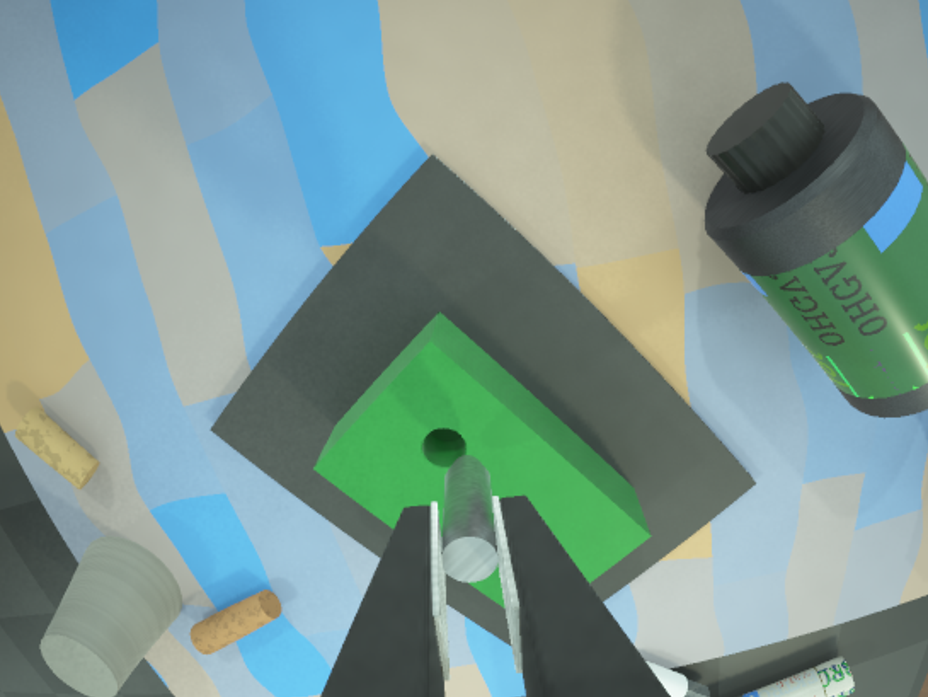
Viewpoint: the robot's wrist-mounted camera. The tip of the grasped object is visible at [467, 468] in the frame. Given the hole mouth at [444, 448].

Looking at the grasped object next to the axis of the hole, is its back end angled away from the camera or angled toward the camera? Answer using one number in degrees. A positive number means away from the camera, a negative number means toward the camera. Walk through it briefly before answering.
If it were straight, the grasped object would be seen about 30° from end-on
It's seen about 28° from end-on
Its back end leans 30 - 28 = 2° toward the camera, so its tip points away from the camera
So: -2
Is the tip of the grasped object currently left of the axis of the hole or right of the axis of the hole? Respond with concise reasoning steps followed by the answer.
Tip at [467, 468], hole at [444, 448]
Gap along the axis ≈ 8.1 mm
Pushed straight in, it lands at [468, 451]
Its miss has a component of 24.8 px right
Scale that way ≈ 4.04 px/mm
Offset = 24.8 / 4.04 = 6.1 mm
So: Right
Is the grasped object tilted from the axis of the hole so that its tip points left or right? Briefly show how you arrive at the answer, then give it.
Tip at [467, 468]
30 mm back along its center line: [469, 540]
If it were straight, that would be at [461, 546]
The difference has a component of 6.9 px right
At about 5.16 px/mm, that's 6.9 / 5.16 = 1.3 mm
Its back end leans asin(1.3 / 30) = 2° that way, so its tip points left
So: Left
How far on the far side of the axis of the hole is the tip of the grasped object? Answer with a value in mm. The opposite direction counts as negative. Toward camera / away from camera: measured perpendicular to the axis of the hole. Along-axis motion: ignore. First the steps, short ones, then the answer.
Tip at [467, 468], hole at [444, 448]
Gap along the axis ≈ 8.1 mm
Pushed straight in, it lands at [468, 451]
Its miss has a component of 0.1 px away from the camera
Scale that way ≈ 3.54 px/mm
Offset = 0.1 / 3.54 = 0.0 mm
So: 0.0
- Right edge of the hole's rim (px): [465, 451]
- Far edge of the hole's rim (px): [442, 467]
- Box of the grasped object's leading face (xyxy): [452, 455, 481, 480]
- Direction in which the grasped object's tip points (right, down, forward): [-0.05, -0.44, 0.90]
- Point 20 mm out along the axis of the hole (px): [437, 492]
